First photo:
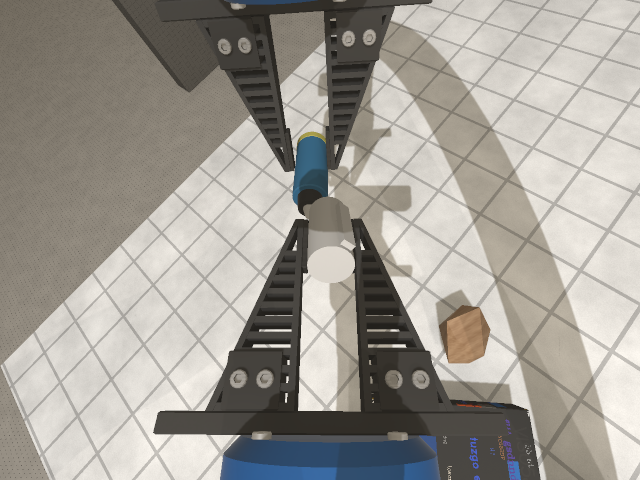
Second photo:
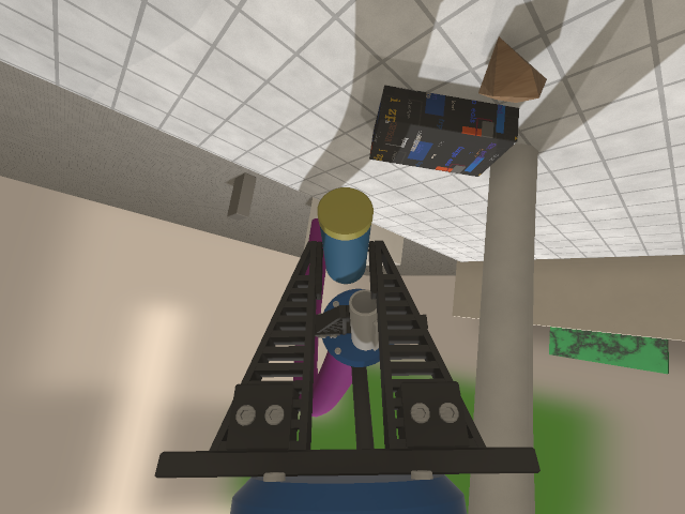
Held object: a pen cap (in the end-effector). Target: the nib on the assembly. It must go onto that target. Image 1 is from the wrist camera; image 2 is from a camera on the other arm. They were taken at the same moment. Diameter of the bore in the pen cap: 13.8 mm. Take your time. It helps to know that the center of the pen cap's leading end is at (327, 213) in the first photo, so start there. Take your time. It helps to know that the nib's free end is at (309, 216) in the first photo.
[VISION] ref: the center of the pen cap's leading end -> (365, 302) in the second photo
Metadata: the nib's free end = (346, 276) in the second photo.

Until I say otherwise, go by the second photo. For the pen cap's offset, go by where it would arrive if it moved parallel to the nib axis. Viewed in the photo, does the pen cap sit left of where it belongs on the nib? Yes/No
No
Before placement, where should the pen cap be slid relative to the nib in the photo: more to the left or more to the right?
It should be slid more to the left.
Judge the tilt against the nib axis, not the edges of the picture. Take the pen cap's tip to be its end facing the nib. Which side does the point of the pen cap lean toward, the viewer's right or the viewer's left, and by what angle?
The viewer's left, 4°
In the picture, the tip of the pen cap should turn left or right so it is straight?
right
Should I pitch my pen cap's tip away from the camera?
No.
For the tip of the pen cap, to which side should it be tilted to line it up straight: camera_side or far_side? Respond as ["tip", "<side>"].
["tip", "camera_side"]
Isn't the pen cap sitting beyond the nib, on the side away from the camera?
No
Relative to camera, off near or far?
Near
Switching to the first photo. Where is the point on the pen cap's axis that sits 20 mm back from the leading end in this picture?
(329, 238)
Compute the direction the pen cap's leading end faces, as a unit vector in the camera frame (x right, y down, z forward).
[-0.02, -0.59, 0.81]
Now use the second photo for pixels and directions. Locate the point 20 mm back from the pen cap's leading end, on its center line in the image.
(365, 322)
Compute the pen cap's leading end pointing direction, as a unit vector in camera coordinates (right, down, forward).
[-0.05, -0.67, -0.74]
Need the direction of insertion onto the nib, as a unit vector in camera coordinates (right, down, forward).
[0.00, -0.42, -0.91]
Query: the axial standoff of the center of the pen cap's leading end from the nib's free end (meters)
0.008
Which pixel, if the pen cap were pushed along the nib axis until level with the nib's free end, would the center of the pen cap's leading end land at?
(365, 296)
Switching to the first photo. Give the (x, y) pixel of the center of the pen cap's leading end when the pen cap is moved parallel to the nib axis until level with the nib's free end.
(327, 199)
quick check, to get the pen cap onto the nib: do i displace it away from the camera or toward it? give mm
away from the camera, 12 mm
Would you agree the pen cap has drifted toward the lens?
Yes
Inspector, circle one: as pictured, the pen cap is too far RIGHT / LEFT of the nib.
Right
